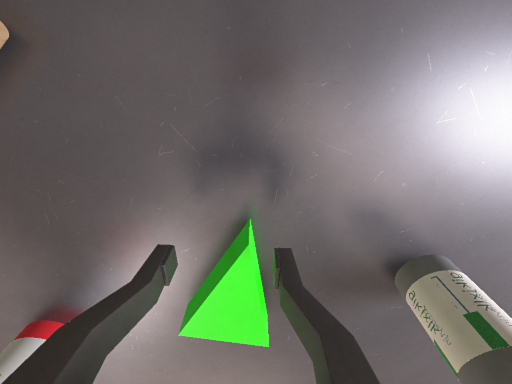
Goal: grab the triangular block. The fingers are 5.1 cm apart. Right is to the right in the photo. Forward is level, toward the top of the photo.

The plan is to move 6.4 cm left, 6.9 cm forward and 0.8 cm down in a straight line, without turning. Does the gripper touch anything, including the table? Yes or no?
No
